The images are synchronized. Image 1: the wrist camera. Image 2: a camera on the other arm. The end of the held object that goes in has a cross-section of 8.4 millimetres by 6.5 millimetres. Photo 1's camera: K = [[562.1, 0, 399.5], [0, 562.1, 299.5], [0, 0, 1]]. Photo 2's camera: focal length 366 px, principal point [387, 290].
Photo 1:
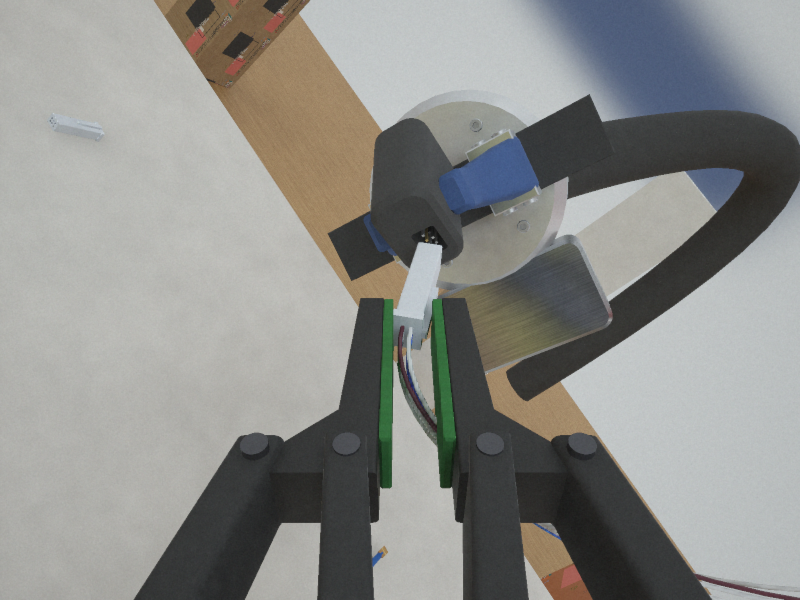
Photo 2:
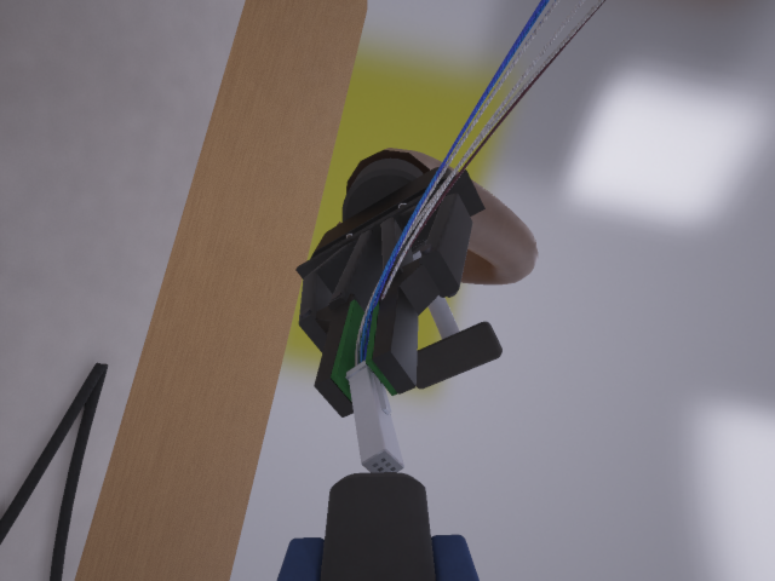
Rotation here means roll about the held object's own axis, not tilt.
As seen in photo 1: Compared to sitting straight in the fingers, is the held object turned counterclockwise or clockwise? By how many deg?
clockwise, 2°
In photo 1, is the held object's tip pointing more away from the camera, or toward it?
away
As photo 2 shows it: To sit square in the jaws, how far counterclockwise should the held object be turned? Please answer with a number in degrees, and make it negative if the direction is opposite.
-2
